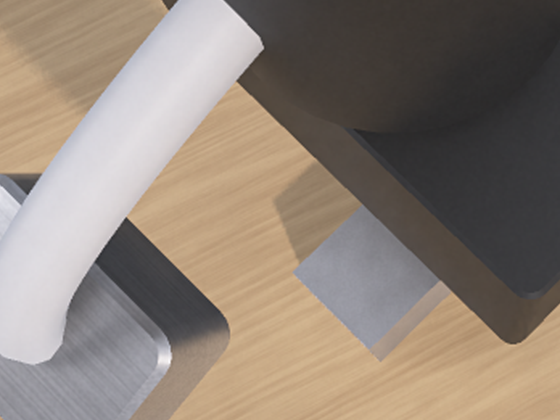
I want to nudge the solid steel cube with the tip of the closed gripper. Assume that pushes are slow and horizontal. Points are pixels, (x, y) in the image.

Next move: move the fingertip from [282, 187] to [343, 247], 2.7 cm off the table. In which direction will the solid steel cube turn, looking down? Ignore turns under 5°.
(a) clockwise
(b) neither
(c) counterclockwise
b
